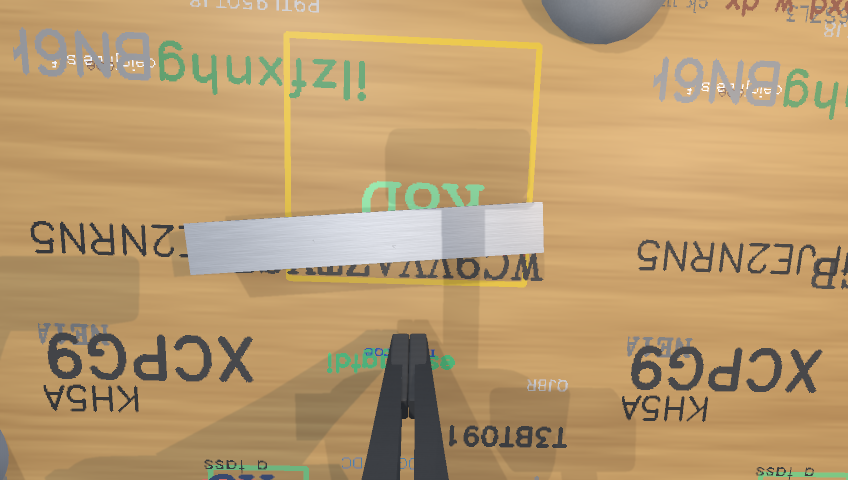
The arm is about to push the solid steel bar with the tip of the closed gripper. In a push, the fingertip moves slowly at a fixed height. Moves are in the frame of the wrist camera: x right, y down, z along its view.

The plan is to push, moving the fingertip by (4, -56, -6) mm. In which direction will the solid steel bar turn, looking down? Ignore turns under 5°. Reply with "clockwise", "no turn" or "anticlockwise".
anticlockwise

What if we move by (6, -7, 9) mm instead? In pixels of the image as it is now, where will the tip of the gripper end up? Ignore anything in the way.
(423, 321)

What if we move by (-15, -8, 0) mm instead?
(375, 323)
